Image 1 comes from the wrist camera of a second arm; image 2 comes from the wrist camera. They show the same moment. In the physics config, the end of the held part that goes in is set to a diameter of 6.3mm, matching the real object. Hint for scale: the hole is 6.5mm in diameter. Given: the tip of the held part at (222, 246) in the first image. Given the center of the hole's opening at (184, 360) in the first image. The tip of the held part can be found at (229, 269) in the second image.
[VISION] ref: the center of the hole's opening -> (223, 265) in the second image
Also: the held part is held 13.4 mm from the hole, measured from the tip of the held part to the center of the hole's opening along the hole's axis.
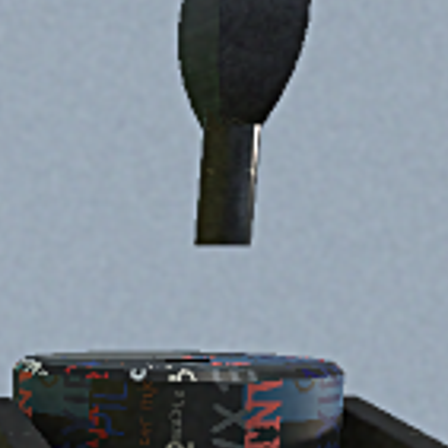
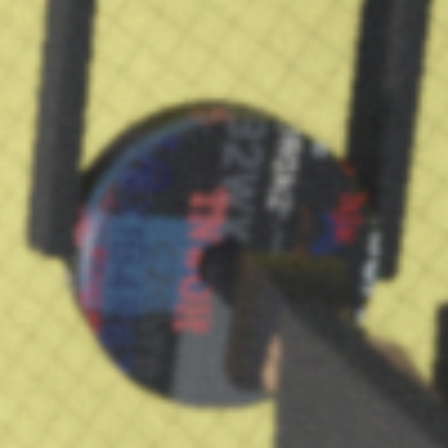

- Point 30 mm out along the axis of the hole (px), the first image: (197, 100)
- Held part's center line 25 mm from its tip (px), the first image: (241, 19)
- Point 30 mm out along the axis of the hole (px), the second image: (289, 333)
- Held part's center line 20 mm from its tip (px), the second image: (272, 311)
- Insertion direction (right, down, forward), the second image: [-0.03, -0.32, 0.95]
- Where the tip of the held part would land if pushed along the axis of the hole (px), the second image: (203, 242)
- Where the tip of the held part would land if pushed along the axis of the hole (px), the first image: (216, 361)

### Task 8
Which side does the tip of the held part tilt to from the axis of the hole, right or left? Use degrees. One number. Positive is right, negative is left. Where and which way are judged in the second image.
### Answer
1

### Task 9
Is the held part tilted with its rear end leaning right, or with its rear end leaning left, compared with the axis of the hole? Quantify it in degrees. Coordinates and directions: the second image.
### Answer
Left, 1 deg

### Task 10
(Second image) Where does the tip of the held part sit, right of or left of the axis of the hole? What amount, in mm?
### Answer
Left, 2.7 mm

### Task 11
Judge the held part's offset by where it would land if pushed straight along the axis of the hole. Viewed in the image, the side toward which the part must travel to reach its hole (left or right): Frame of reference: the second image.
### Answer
Right

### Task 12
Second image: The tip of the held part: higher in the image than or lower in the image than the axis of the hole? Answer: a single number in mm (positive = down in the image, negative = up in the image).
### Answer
-2.9

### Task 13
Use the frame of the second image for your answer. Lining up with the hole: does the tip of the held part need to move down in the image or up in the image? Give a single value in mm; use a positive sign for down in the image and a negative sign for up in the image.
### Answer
2.9

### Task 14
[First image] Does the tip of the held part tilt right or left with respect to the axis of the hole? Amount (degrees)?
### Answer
Left, 1 deg
